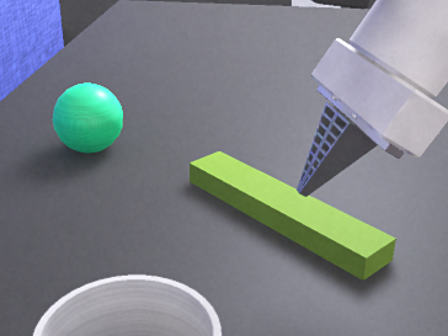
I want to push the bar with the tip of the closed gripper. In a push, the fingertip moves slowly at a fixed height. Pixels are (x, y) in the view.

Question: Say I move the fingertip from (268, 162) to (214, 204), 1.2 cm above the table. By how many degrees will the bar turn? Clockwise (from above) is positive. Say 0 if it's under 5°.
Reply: -32
